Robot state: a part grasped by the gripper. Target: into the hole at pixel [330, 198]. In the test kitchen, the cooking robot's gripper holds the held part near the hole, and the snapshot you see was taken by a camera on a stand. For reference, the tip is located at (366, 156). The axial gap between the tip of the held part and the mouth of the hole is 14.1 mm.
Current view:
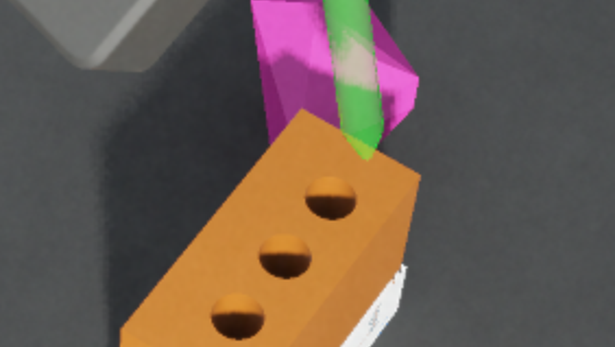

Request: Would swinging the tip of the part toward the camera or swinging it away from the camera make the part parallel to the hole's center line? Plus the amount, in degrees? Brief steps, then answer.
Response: Tip at (366, 156)
30 mm back along its center line: (353, 58)
If it were straight, that would be at (380, 78)
The difference has a component of 18.2 px away from the camera
At about 3.53 px/mm, that's 18.2 / 3.53 = 5.2 mm
Its top leans asin(5.2 / 30) = 10° that way, so its tip points toward the camera
So: Away, 10°

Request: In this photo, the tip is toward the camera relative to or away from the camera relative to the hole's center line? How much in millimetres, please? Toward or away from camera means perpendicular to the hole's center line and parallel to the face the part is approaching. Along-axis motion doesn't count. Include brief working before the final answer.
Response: Tip at (366, 156), hole at (330, 198)
Gap along the axis ≈ 14.1 mm
Pushed straight in, it lands at (360, 190)
Its miss has a component of 12.7 px away from the camera
Scale that way ≈ 3.48 px/mm
Offset = 12.7 / 3.48 = 3.6 mm
So: Away, 3.6 mm

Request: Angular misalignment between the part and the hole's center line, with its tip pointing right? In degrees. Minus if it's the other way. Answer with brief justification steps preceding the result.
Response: Tip at (366, 156)
30 mm back along its center line: (353, 58)
If it were straight, that would be at (380, 78)
The difference has a component of 30.5 px left
At about 4.5 px/mm, that's 30.5 / 4.5 = 6.8 mm
Its top leans asin(6.8 / 30) = 13° that way, so its tip points right
So: 13

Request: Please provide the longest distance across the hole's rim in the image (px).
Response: 53 px

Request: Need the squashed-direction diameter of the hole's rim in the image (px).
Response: 43 px

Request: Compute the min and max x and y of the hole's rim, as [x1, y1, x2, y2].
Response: [304, 176, 356, 220]

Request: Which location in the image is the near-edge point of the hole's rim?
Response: (326, 219)

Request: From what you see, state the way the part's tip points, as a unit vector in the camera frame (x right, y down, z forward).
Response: [0.17, 0.77, 0.62]

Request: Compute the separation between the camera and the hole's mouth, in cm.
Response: 60.2 cm
